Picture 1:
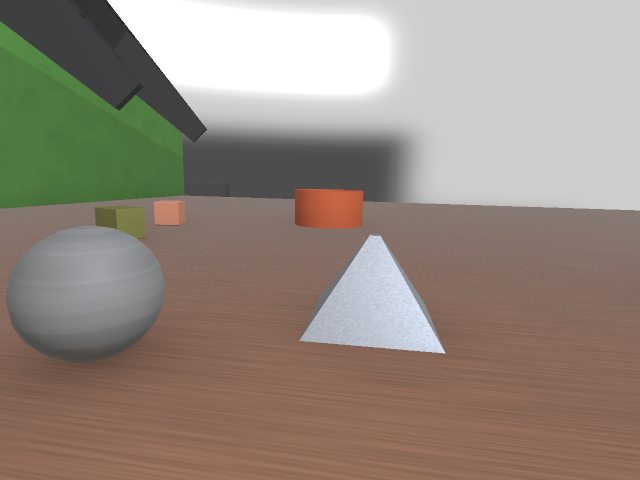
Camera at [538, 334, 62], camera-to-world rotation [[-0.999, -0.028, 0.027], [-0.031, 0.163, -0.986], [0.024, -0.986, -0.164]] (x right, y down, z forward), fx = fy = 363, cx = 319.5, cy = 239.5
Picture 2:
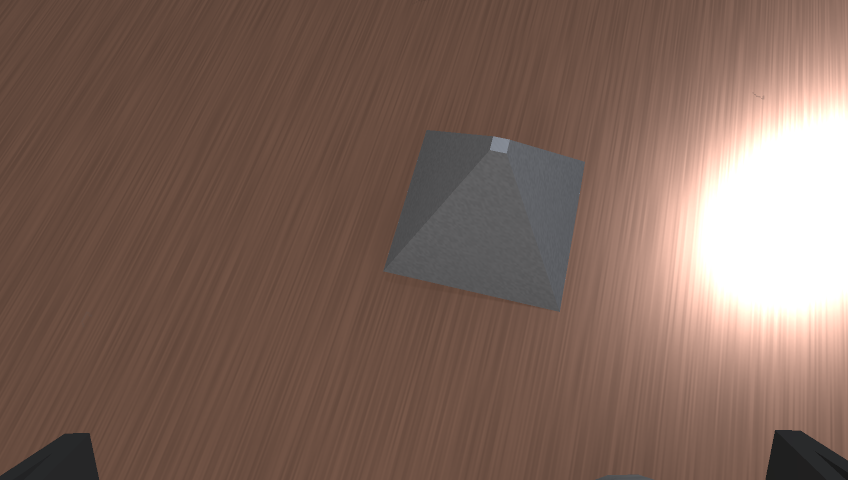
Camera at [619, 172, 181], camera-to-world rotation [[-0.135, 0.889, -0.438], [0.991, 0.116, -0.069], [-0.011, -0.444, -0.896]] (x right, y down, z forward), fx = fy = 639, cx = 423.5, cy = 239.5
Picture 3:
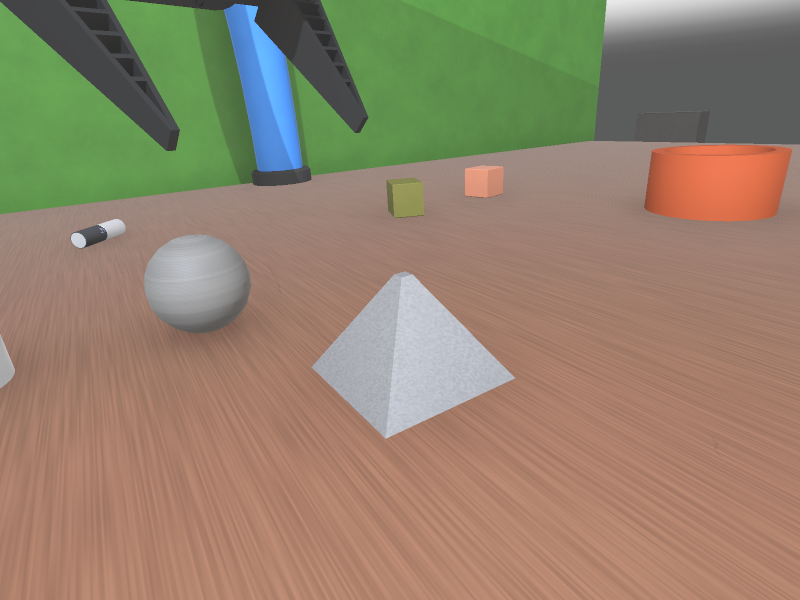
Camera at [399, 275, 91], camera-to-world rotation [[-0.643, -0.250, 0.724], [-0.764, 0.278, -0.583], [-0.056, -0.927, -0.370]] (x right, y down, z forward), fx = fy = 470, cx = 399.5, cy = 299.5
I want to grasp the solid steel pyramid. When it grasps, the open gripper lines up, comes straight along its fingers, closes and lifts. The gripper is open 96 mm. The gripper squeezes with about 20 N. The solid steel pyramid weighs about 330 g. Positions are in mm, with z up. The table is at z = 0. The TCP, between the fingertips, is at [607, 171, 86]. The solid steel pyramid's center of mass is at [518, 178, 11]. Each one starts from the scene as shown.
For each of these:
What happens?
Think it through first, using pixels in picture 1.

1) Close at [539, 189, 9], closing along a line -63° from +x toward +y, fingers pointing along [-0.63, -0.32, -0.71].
Open fingertips: [285, 279] and [393, 362]
Their height above the table: 9 mm
Way in: clear.
The fingers overlap it by 5 mm from their tips.
They meet a corner or a slope.
That's too steep for friction to hold.
Answer: It slips out as the fingers close.

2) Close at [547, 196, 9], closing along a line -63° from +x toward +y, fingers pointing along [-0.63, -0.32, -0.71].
Open fingertips: [268, 283] and [368, 373]
Their height above the table: 9 mm
Way in: clear.
Between the pads: nothing. They close 3 mm short of it.
Answer: The fingers miss it, and close on air.
